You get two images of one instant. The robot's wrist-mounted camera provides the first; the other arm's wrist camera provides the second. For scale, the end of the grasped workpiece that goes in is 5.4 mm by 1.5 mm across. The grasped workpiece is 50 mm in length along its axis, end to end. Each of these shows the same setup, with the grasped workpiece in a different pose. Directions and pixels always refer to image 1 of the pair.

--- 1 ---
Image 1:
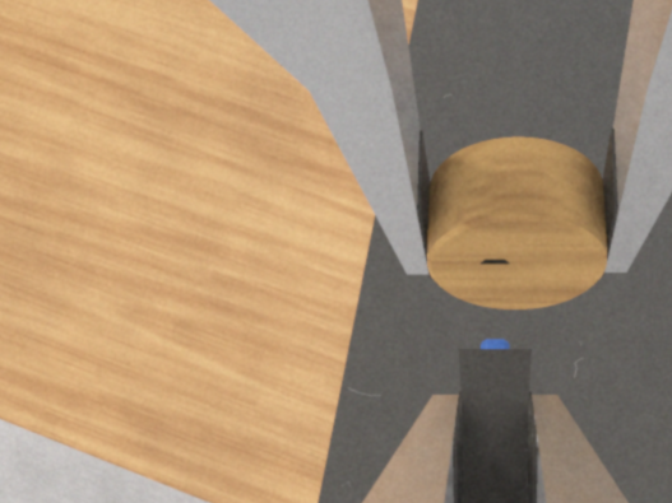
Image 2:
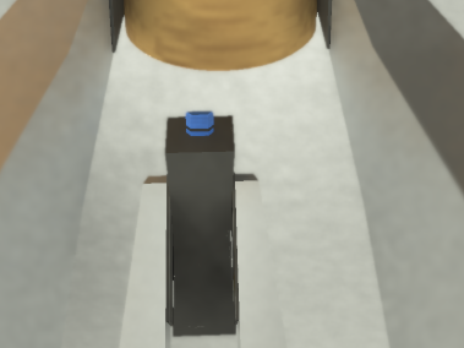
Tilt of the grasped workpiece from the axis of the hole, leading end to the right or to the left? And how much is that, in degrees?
0°

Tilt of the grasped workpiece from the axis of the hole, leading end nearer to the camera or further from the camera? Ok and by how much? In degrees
0°
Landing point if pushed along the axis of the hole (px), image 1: (494, 261)

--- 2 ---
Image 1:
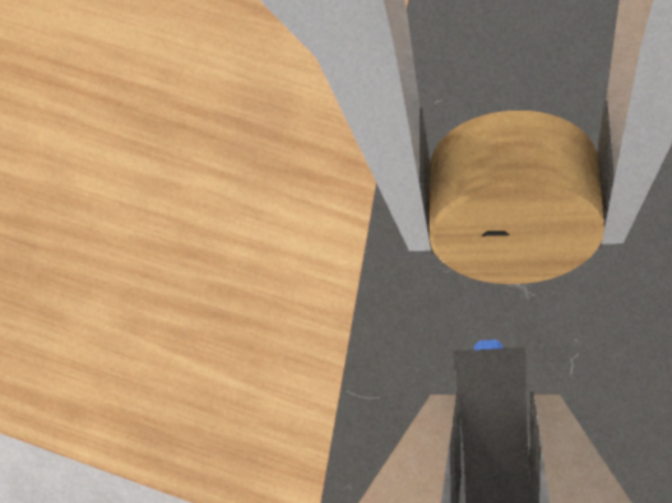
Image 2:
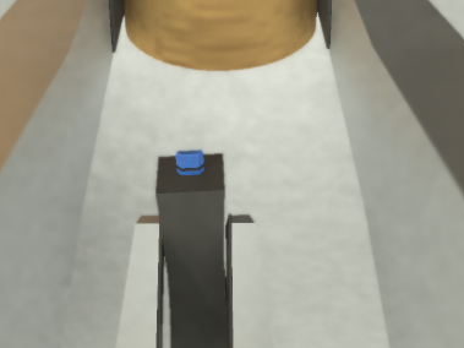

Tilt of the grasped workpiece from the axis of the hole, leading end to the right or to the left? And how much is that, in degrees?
Left, 2°

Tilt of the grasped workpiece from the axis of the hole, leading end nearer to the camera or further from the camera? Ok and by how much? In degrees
Further, 1°
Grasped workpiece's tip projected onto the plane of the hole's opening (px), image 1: (484, 230)
